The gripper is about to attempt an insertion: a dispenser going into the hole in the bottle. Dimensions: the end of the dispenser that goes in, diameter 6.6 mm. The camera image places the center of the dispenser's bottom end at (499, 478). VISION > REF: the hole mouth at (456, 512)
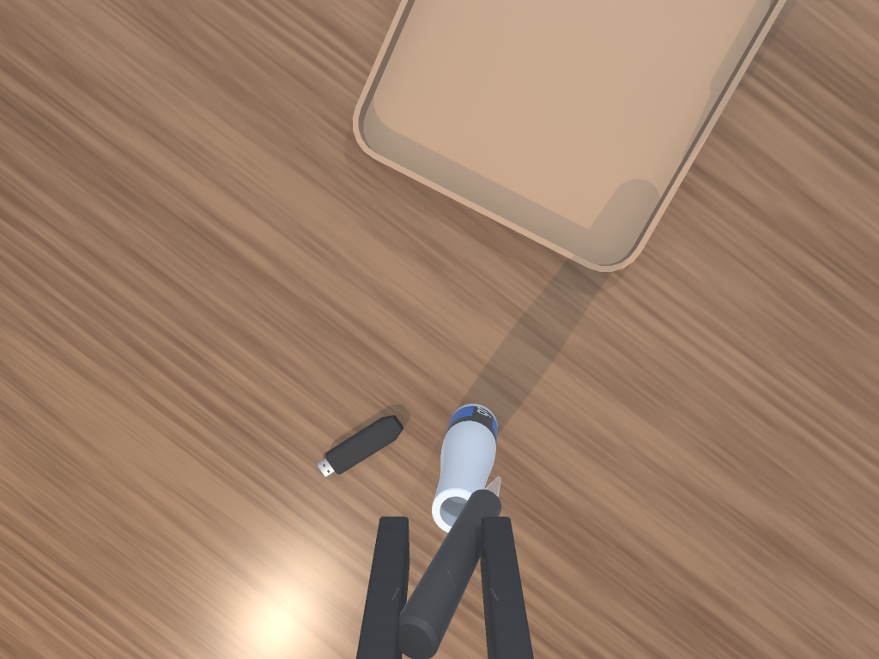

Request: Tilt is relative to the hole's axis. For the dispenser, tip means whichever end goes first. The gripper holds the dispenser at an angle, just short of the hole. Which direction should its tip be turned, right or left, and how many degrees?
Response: Left, 12 degrees
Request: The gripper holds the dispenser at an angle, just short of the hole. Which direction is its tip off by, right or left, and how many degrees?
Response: Right, 12 degrees
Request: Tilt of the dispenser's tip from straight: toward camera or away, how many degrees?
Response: Toward, 3°
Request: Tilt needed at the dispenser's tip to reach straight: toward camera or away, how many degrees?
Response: Away, 3°
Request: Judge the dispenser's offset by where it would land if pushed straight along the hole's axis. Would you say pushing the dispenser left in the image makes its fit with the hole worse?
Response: No
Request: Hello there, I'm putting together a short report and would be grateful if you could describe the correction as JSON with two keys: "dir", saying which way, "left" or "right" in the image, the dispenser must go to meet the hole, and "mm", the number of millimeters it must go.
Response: {"dir": "left", "mm": 12}
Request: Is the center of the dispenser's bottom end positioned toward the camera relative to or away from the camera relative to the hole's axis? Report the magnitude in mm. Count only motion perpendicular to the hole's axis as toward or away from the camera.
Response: Toward, 15 mm
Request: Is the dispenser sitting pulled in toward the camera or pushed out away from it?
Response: Pulled in toward the camera, 15 mm.
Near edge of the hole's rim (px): (458, 496)
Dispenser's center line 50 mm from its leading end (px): (450, 570)
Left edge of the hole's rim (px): (439, 509)
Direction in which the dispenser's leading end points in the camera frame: [0.32, -0.19, 0.93]
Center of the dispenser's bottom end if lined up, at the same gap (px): (456, 514)
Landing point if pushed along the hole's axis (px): (499, 476)
